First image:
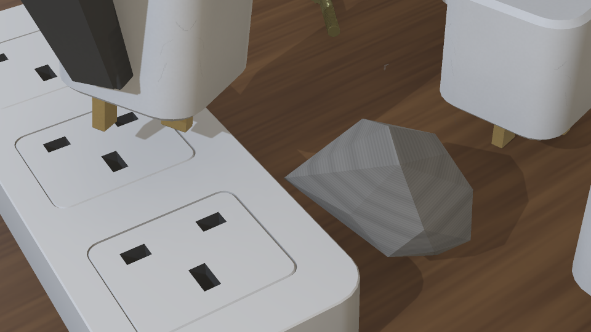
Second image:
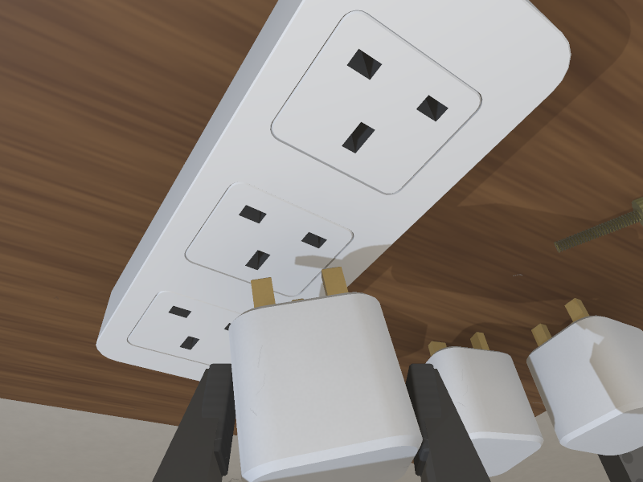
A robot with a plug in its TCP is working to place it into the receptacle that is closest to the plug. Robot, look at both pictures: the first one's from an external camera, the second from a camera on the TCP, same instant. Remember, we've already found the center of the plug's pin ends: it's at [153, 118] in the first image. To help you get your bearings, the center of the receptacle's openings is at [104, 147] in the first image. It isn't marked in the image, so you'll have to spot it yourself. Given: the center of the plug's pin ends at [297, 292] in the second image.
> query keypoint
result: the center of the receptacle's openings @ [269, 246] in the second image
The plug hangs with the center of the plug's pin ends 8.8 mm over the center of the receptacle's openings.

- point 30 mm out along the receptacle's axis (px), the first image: [87, 62]
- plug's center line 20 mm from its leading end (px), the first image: [156, 57]
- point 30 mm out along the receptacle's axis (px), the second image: [268, 324]
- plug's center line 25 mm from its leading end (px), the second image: [310, 362]
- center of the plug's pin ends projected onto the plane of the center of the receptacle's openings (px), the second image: [296, 272]
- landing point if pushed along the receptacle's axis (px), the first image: [157, 142]

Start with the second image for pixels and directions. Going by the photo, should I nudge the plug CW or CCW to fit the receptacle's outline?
Nudge it 34° CW.

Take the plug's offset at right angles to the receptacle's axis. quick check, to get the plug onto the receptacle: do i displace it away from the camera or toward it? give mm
toward the camera, 13 mm

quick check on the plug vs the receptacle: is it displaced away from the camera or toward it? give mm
away from the camera, 13 mm

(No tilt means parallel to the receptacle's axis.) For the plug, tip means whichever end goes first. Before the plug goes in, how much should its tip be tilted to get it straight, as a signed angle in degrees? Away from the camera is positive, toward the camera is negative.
+6°

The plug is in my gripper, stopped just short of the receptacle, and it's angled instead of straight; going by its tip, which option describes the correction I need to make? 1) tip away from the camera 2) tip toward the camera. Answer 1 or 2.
1

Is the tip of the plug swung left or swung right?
It's swung left.

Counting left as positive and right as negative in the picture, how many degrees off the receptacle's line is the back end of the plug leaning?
-7°

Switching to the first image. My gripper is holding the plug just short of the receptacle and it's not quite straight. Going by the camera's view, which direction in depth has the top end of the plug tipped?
Away from the camera

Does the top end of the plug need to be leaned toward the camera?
Yes
